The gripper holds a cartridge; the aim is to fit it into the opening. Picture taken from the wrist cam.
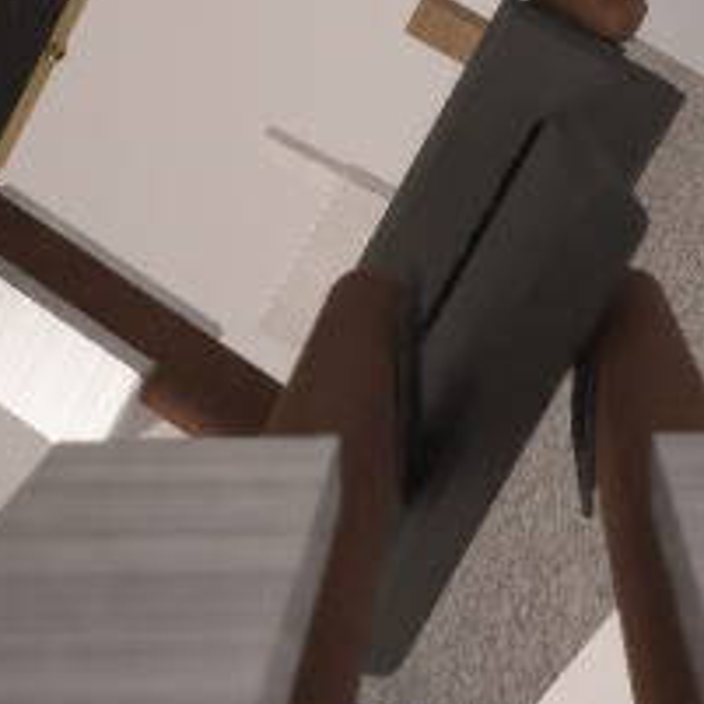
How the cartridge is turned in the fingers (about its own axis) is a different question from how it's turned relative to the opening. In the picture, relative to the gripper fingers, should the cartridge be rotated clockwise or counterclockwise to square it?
It should be rotated counterclockwise.
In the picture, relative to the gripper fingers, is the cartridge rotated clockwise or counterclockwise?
It's rotated clockwise.
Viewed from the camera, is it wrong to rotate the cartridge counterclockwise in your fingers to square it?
No
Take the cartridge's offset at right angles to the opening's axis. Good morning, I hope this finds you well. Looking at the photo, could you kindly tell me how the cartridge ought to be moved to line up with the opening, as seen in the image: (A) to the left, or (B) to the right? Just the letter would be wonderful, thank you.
A
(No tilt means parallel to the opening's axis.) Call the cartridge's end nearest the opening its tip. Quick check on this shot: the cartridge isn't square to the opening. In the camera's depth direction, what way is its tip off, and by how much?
Away from the camera, 2°
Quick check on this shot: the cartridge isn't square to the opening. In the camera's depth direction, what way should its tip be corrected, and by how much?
Toward the camera, 2°
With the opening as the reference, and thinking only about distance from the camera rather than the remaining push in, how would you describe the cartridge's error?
Closer to the camera than the target
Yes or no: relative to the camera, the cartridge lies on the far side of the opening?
No
